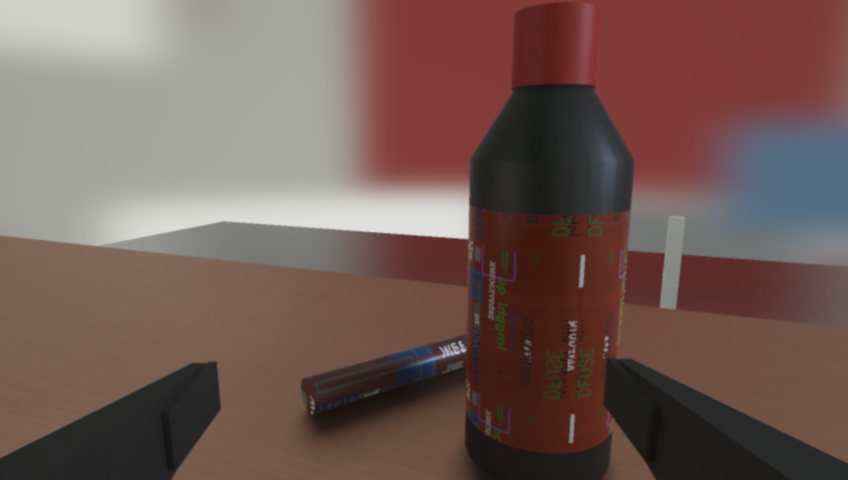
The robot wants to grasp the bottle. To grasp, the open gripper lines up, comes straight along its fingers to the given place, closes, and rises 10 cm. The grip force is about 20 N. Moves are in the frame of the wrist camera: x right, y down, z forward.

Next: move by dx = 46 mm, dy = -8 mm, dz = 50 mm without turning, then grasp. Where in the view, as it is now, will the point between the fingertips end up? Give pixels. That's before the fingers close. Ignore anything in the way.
(547, 320)

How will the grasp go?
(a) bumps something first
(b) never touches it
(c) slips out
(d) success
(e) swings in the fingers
d

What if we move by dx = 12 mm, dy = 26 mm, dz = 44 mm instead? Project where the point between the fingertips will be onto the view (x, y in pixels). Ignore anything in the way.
(451, 422)

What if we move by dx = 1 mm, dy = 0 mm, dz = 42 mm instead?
(419, 346)

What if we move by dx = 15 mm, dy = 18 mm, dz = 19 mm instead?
(466, 424)

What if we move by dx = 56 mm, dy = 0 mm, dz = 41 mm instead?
(583, 347)
